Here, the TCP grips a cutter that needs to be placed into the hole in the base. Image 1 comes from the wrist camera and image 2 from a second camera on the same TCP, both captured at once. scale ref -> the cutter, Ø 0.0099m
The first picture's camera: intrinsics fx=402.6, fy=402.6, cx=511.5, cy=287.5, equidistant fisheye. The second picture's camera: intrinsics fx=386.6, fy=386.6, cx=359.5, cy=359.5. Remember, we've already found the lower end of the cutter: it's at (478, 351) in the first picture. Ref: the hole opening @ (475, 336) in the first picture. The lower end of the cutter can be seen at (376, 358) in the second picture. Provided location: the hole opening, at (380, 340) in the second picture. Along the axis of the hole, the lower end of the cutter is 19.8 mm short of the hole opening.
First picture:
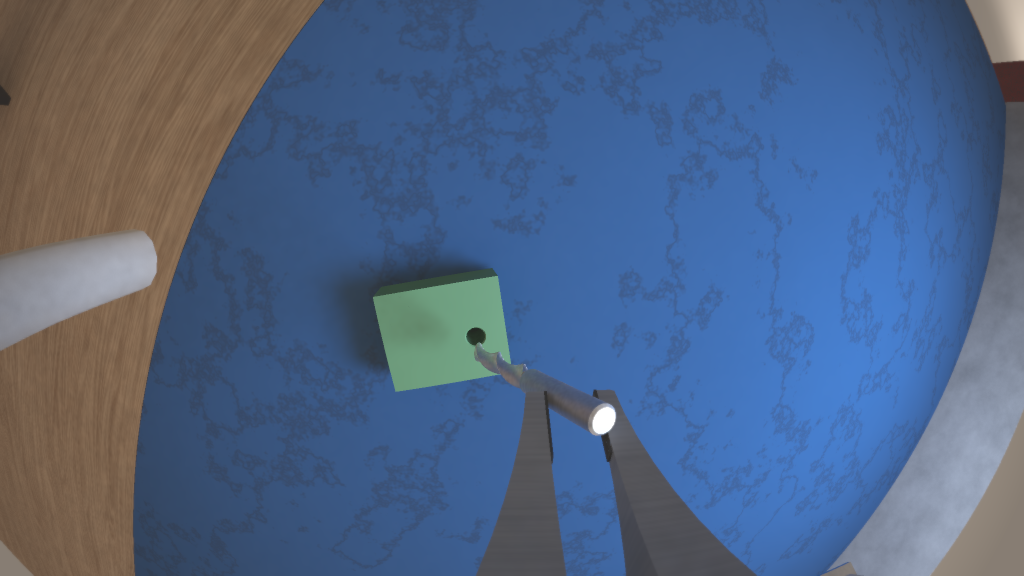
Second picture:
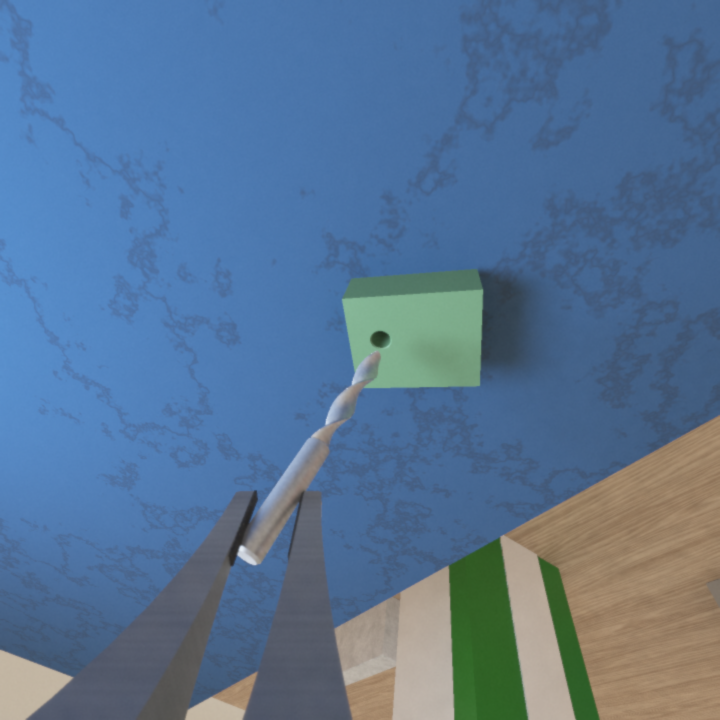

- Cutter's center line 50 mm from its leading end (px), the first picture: (523, 377)
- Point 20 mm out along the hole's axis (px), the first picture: (478, 349)
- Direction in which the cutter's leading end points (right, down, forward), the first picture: [-0.42, -0.05, 0.90]
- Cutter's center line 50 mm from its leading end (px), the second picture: (326, 433)
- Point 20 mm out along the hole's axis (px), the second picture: (376, 360)
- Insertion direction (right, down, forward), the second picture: [0.15, -0.55, 0.82]
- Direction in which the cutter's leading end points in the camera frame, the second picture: [0.42, -0.60, 0.68]
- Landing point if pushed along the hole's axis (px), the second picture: (380, 337)
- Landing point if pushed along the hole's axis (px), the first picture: (475, 339)

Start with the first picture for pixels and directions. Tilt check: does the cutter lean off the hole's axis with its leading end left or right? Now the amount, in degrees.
Left, 17.3°

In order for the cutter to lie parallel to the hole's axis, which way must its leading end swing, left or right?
Right

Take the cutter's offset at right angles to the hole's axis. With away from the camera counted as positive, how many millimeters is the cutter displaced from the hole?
1 mm

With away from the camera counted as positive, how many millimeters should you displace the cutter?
-1 mm

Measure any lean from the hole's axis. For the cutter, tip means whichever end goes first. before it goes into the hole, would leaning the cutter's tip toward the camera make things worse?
no

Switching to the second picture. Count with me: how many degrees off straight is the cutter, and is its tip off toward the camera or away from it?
10.1 degrees, toward the camera.

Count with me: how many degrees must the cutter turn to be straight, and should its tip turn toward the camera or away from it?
10.1 degrees, away from the camera.

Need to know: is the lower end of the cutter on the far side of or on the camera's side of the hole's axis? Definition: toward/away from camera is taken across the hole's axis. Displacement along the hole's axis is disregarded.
Camera's side

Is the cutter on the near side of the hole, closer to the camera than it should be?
Yes
